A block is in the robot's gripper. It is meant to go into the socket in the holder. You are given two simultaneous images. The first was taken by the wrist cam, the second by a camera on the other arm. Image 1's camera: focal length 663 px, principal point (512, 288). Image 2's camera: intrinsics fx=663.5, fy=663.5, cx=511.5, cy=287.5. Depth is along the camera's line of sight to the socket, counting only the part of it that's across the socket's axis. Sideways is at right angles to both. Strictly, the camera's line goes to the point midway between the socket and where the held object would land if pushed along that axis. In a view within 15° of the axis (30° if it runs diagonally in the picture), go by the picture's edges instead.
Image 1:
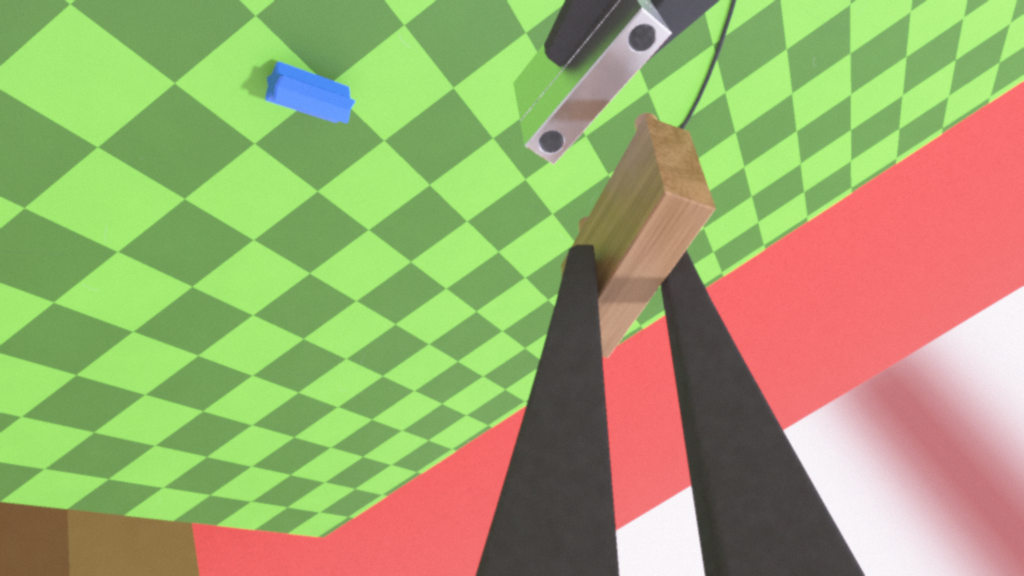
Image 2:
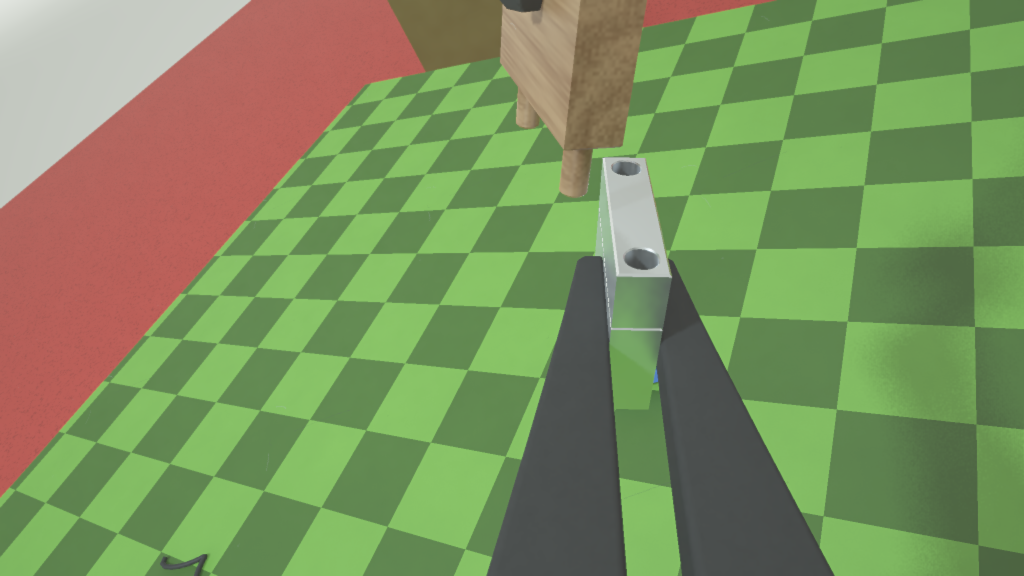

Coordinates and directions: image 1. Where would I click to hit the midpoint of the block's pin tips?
(615, 175)
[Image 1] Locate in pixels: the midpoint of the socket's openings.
(594, 93)
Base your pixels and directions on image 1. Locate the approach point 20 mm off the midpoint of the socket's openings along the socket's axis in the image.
(610, 134)
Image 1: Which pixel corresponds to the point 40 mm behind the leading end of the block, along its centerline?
(632, 281)
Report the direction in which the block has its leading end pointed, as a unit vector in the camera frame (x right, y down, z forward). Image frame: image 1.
[0.02, -0.68, 0.74]
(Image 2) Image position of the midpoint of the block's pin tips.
(548, 156)
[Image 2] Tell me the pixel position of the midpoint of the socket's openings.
(633, 208)
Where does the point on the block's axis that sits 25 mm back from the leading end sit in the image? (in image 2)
(560, 33)
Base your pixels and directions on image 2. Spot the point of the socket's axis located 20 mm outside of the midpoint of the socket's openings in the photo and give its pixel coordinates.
(644, 115)
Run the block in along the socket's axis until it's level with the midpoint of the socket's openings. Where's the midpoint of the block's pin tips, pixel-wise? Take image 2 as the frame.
(547, 176)
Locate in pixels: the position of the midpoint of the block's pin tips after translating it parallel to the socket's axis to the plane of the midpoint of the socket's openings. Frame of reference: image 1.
(611, 165)
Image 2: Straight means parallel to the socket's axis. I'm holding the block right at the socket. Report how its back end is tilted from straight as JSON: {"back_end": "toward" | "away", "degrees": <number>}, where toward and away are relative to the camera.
{"back_end": "away", "degrees": 4.3}
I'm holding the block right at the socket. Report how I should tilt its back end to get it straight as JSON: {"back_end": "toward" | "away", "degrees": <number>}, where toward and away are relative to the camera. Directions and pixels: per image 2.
{"back_end": "toward", "degrees": 4.3}
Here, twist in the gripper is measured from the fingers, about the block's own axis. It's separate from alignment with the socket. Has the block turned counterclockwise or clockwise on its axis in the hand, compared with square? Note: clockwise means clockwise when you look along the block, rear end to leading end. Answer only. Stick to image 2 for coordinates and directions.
clockwise
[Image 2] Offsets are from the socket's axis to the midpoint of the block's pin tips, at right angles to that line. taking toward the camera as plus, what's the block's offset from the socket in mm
-10.8 mm
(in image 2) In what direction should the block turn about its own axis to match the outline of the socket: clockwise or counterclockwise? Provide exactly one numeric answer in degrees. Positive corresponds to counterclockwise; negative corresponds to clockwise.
-17.0
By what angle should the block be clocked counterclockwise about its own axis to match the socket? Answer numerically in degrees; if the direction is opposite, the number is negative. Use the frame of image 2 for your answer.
-17.0
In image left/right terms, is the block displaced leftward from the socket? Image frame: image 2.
Yes
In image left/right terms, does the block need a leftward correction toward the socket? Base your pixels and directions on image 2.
No
